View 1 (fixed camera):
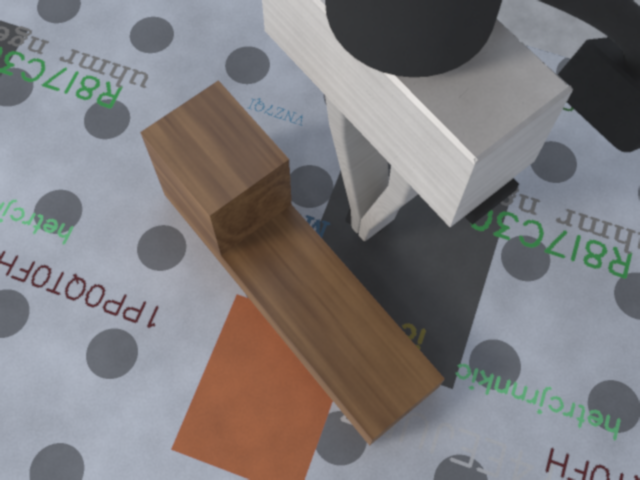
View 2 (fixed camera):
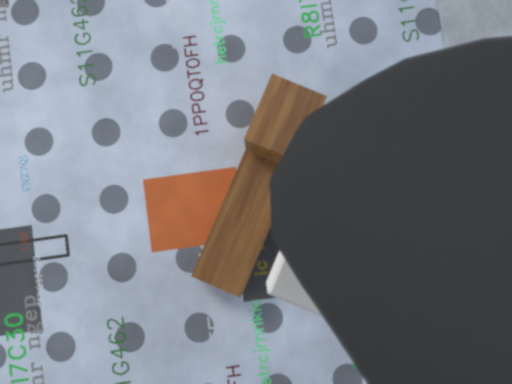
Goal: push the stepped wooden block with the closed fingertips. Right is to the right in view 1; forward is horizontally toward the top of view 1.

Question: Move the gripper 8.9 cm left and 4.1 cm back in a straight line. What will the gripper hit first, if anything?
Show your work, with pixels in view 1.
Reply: Path of the gripper's tip: (373, 222) to (175, 307)
Height above the table: 0.7 cm to 0.7 cm
After 1.8 cm, a finger hits the stepped wooden block at (330, 250).
Answer: The stepped wooden block
